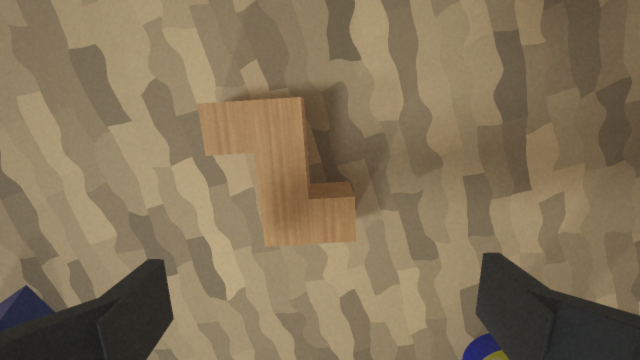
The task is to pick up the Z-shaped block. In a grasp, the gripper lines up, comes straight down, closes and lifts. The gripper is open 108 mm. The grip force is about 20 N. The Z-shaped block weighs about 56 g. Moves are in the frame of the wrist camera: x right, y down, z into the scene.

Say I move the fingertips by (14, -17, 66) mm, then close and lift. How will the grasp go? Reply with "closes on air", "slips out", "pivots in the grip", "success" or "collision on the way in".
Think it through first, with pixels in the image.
Open fingertips: (252, 217) and (440, 213)
Their height above the table: 15 mm
Way in: clear.
The fingers overlap it by 15 mm from their tips.
Width at the pads: 52 mm
Once gripped, the pads press on it about 5° from head-on.
Weight: about 56 g
Center of mass: (285, 170), 32 mm horizontally from the middle of where it's gripped
The pads can hold that.
Answer: success

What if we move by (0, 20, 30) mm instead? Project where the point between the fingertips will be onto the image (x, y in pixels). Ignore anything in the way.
(322, 307)

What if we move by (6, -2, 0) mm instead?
(341, 280)

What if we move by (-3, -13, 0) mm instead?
(315, 249)

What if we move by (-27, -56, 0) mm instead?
(247, 125)

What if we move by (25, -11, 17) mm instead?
(385, 245)

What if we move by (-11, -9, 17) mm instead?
(295, 249)
